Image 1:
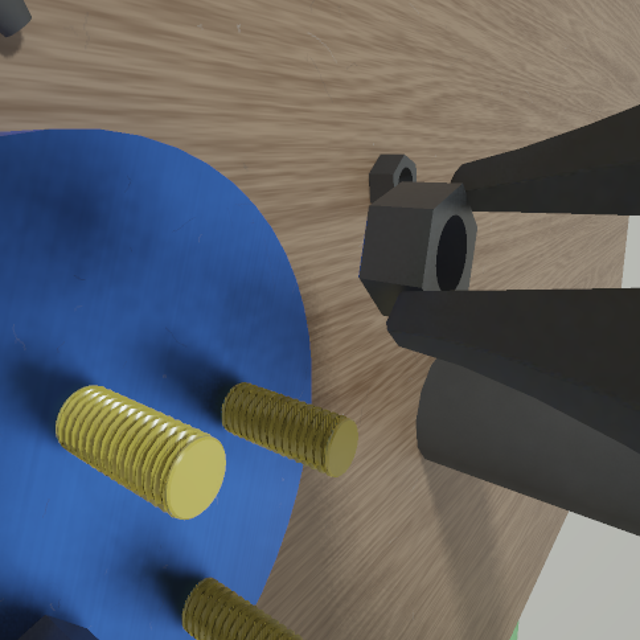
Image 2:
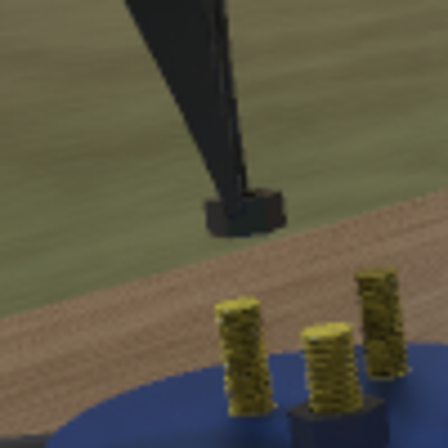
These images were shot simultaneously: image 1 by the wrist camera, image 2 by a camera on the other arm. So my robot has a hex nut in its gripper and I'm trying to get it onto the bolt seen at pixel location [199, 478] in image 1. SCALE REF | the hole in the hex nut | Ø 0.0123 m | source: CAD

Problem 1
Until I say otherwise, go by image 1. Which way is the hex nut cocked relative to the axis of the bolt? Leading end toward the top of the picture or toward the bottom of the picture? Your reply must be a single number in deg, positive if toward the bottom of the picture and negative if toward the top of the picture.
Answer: +0.1

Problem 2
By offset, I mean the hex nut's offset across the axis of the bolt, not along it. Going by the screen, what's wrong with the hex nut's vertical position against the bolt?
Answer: It's high

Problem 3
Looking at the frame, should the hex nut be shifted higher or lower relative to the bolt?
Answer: Lower

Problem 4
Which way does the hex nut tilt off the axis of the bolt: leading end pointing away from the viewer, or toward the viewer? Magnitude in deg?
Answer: 0.0°

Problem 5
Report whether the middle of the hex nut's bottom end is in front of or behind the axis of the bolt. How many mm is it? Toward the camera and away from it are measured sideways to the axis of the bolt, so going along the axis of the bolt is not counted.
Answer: 19 mm behind

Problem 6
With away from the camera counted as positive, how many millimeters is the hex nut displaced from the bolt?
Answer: 19 mm
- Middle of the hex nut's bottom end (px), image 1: (390, 248)
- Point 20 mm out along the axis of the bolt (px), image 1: (319, 542)
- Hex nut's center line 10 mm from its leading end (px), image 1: (450, 255)
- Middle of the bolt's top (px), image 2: (237, 303)
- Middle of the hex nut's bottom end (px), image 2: (247, 231)
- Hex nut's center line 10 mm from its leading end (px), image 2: (243, 195)
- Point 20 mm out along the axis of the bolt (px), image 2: (227, 224)
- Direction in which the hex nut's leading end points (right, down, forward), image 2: [0.10, 0.99, 0.10]
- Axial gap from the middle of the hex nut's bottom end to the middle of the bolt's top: 11 mm
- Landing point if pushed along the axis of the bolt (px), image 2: (252, 268)
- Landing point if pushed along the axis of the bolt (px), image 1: (335, 241)

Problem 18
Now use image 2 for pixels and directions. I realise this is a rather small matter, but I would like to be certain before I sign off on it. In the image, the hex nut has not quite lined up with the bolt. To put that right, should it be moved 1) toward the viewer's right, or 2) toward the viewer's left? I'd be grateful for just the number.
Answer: 2
